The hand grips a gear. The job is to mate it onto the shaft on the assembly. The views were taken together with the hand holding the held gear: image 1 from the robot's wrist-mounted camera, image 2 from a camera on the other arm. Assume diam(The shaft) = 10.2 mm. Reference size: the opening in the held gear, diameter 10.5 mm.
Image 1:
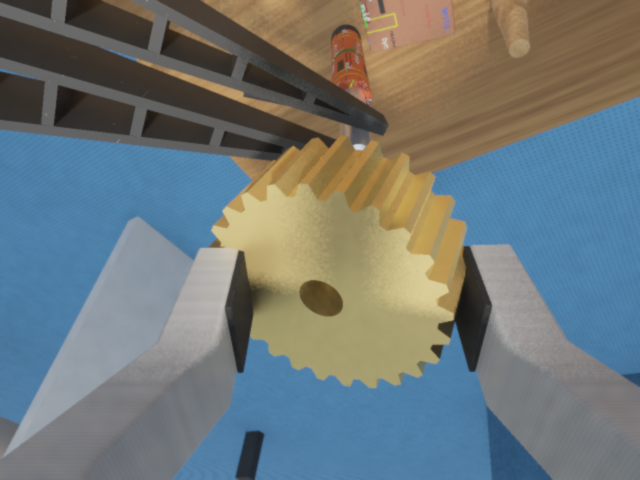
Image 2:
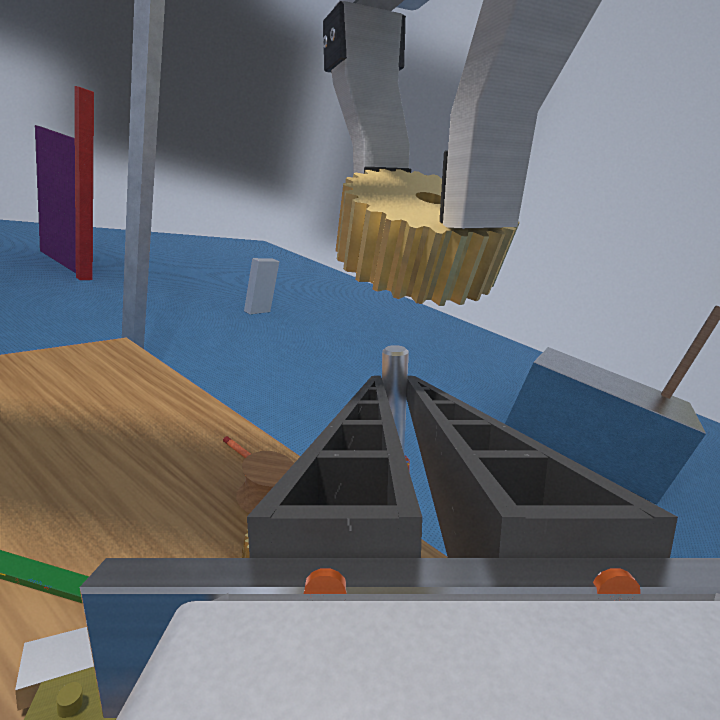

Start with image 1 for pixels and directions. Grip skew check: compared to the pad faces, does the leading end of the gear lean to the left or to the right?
right
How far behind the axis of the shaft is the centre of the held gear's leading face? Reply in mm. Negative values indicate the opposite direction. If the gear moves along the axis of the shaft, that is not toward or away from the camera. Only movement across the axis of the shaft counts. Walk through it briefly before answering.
Image 1: leading end at (353, 241), shaft at (357, 161)
Image 2: leading end at (415, 261), shaft at (395, 348)
Let g be the gap along the axis, d the offset away from image 1's camera, and s the offset to the right in image 1
s ≈ -2.9 mm
In image 1 it looks 19.9 mm out along the axis: 0.46 g + 0.89 d + 0.02 s = 19.9
In image 2 it looks 31.3 mm out along the axis: 0.95 g + 0.19 d + 0.27 s = 31.3
Solving: g = 32.7 mm, d = 5.5 mm
So: 5.5
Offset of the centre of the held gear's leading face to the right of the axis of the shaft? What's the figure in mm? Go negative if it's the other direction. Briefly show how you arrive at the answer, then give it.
Leading end at (353, 241), shaft at (357, 161)
Gap along the axis ≈ 32.9 mm
Pushed straight on, it lands at (349, 177)
Its miss has a component of 9.7 px to the left
Scale that way ≈ 3.3 px/mm
Offset = 9.7 / 3.3 = 2.9 mm
So: -2.9
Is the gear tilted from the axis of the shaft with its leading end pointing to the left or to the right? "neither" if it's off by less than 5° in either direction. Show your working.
Leading end at (353, 241)
20 mm back along its center line: (324, 292)
If it were straight, that would be at (357, 296)
The difference has a component of 32.3 px to the left
At about 4.49 px/mm, that's 32.3 / 4.49 = 7.2 mm
Its tail end leans asin(7.2 / 20) = 21° that way, so its leading end points to the right
So: right
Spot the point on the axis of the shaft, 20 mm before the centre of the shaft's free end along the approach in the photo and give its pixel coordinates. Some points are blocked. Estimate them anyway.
(361, 196)
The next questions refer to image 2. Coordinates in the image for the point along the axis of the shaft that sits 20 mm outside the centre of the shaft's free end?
(397, 297)
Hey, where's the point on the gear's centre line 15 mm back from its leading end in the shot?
(425, 220)
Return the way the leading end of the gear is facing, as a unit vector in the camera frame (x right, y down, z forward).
[-0.15, 0.75, 0.64]
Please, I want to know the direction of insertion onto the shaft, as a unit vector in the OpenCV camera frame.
[0.00, 0.93, 0.36]
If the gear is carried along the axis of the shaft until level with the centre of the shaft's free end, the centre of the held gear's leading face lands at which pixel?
(411, 348)
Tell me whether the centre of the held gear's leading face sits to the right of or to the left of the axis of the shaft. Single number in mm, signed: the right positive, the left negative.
6.0
